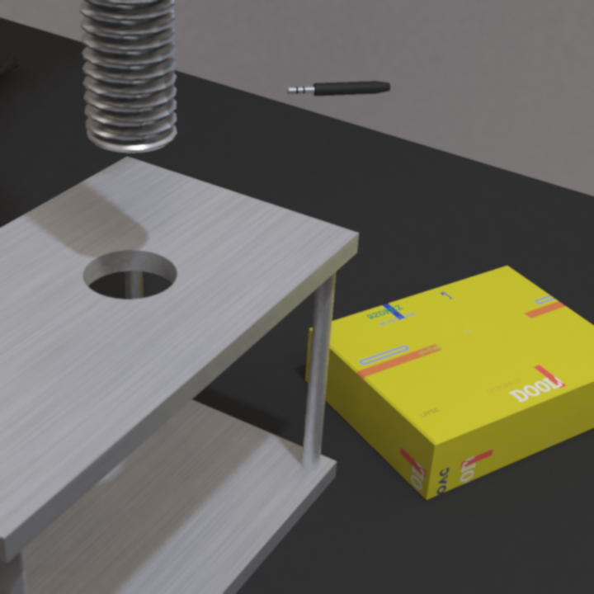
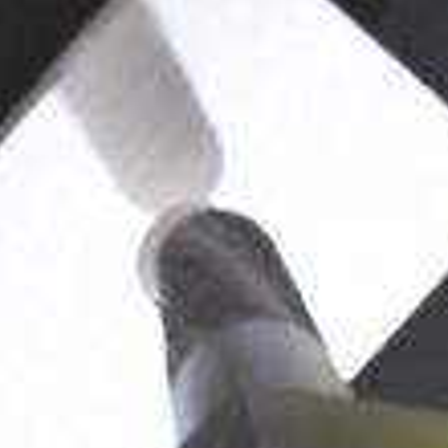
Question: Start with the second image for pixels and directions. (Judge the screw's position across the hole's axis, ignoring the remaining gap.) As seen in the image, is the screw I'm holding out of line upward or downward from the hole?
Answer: upward

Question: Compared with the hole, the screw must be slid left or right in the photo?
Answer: Left

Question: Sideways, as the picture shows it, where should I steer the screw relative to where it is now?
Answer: Further left

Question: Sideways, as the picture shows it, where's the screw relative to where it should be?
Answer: Too far right
